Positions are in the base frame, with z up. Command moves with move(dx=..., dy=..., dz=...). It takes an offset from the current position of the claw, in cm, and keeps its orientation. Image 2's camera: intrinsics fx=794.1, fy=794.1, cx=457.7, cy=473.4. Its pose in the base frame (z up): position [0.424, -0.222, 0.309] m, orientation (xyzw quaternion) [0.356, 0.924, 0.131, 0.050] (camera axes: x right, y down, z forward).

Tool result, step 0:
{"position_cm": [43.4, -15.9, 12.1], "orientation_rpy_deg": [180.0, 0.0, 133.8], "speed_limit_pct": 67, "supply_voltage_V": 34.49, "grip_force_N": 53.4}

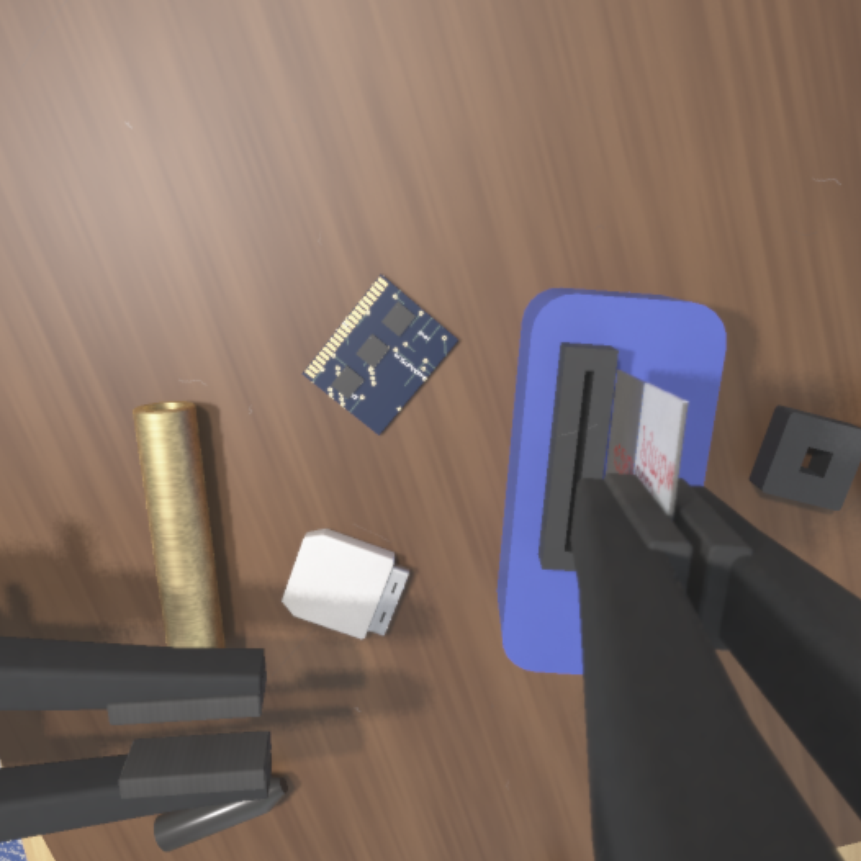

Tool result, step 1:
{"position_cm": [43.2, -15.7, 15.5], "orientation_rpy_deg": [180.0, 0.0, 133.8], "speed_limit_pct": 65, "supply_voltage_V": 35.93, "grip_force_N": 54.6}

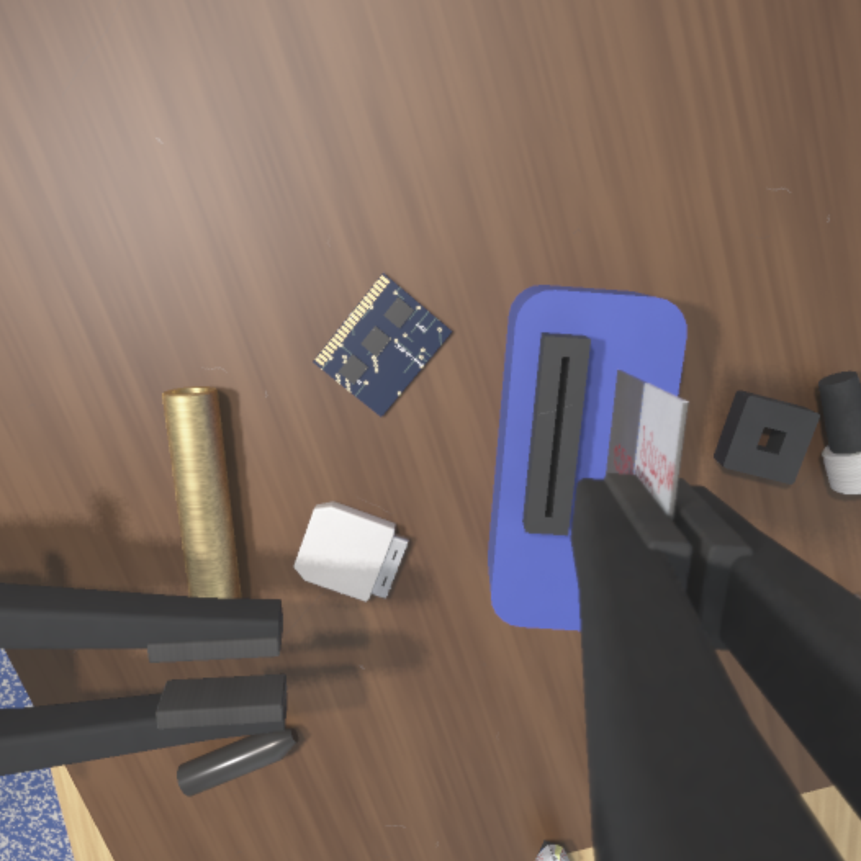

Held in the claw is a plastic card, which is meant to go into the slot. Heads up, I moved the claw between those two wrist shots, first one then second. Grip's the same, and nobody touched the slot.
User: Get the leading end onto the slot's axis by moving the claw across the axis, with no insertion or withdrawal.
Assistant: move(dx=0.9, dy=-0.3, dz=0.0)
